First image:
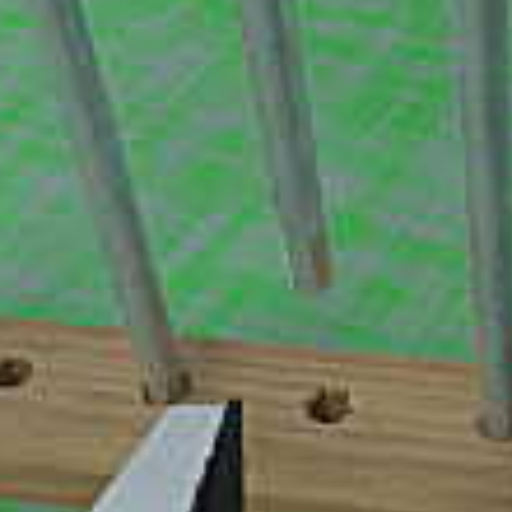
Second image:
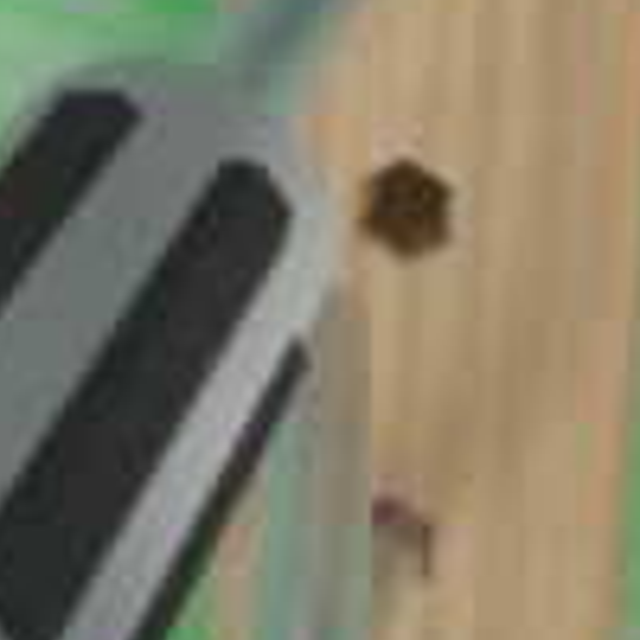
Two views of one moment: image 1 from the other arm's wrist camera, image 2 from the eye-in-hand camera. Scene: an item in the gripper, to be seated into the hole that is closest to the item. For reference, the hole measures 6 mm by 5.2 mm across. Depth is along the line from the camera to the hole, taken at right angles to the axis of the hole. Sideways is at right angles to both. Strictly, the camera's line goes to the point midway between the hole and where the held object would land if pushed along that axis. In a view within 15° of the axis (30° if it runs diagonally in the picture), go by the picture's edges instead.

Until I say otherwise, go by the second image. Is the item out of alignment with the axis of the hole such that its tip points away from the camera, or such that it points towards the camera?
Away
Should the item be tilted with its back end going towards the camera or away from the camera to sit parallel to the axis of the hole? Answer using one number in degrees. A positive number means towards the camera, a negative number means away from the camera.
-7.5
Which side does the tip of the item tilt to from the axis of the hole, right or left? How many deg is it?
Left, 6.7 deg
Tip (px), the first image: (310, 280)
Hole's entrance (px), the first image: (330, 404)
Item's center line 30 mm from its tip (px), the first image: (277, 83)
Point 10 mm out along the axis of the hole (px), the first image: (319, 345)
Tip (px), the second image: (329, 326)
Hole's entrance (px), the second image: (403, 208)
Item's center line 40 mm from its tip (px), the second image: (307, 594)
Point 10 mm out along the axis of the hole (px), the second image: (373, 267)
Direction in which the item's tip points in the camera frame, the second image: [0.03, -0.48, 0.88]
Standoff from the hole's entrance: 19.6 mm
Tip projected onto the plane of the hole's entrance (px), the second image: (391, 206)
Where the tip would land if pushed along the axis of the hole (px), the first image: (332, 400)
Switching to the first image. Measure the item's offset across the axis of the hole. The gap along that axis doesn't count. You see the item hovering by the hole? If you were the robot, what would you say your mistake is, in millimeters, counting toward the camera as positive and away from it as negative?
-0.6 mm
